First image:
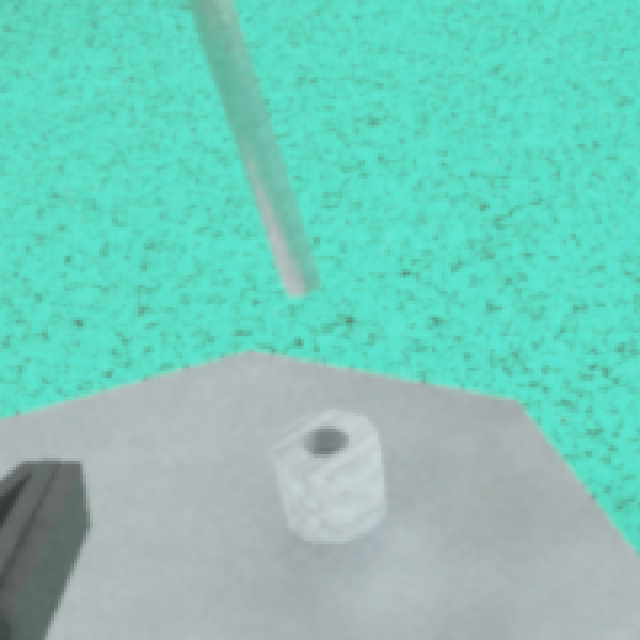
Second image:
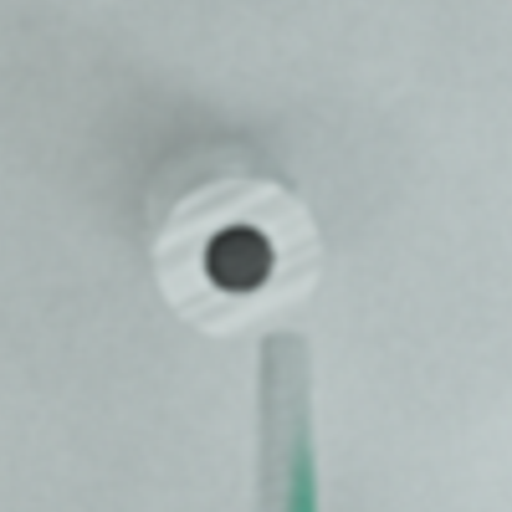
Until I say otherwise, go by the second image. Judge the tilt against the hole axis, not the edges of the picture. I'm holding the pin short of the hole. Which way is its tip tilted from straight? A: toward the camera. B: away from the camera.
B

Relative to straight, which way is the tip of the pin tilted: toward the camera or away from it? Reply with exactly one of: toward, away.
away

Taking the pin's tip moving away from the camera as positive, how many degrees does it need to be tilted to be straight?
-3°

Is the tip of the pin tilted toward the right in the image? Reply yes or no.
yes
